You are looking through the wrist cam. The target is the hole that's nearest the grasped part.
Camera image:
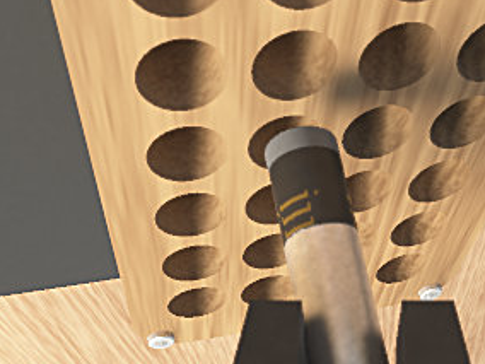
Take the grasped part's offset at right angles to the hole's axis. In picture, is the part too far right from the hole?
No

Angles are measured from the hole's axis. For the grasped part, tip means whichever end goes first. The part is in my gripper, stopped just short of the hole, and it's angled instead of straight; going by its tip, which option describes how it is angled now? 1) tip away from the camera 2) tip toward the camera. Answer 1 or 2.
2

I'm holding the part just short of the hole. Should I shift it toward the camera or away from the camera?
I should shift it toward the camera.

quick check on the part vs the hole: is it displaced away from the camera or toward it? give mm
away from the camera, 4.3 mm

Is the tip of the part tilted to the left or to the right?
The tip is tilted to the right.

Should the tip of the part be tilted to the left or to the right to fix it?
The tip should be tilted to the left.

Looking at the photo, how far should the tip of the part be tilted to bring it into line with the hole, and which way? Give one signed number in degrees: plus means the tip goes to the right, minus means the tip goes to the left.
-5°
